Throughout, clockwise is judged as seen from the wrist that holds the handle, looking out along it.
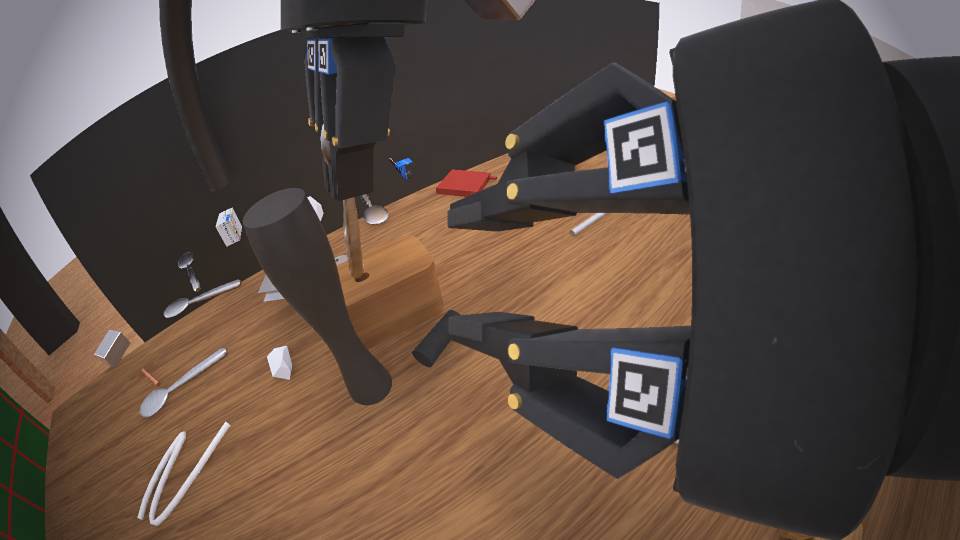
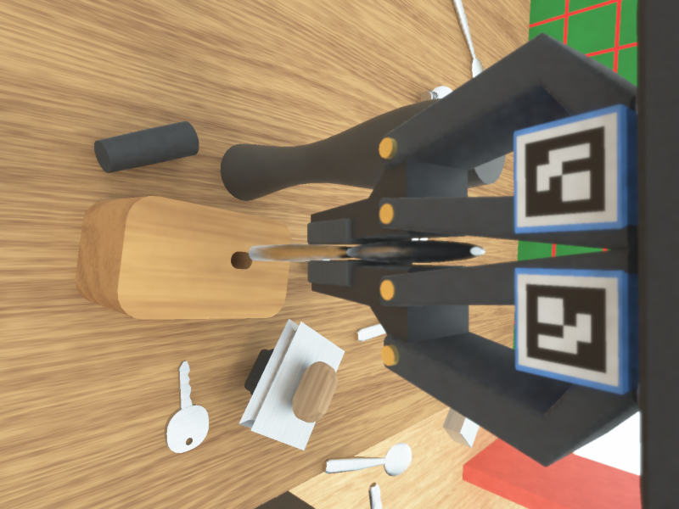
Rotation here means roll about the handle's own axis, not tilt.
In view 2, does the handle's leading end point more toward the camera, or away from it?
away
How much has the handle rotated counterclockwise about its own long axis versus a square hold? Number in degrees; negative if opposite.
0
